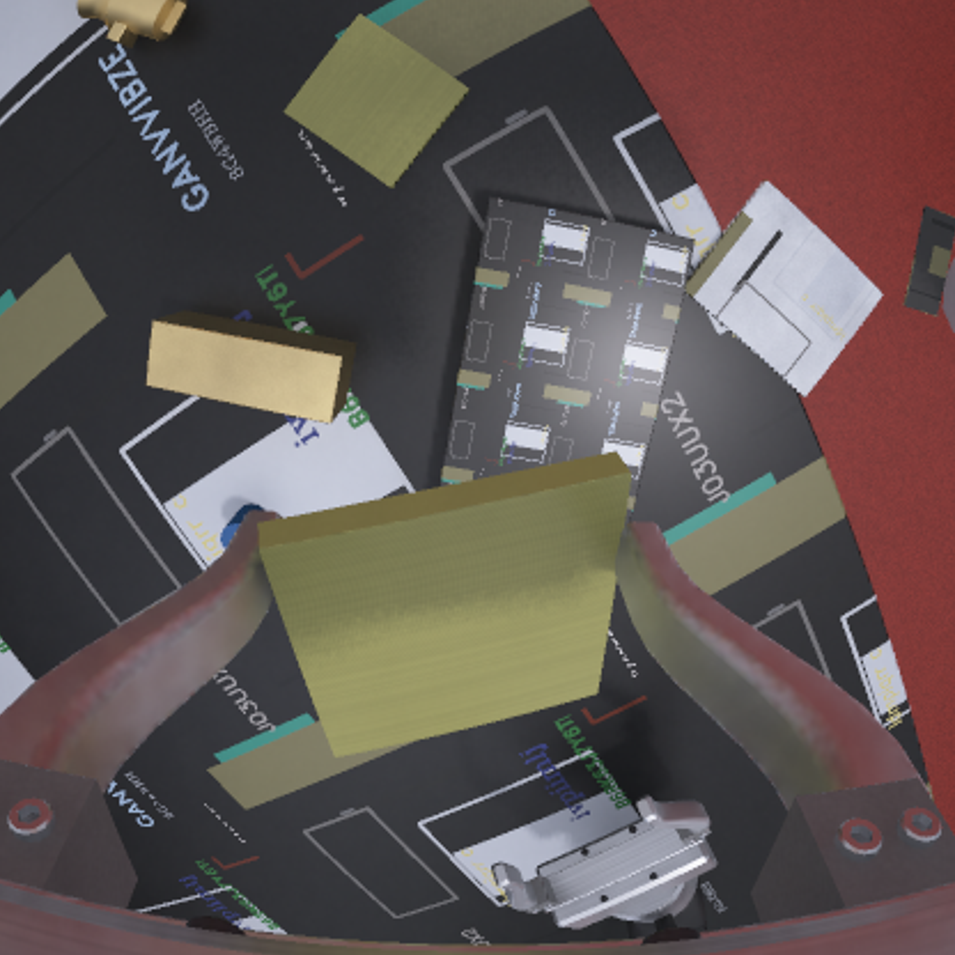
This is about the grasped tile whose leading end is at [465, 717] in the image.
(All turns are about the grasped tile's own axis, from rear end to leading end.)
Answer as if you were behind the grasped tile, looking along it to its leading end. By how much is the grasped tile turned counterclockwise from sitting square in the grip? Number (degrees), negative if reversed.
+15
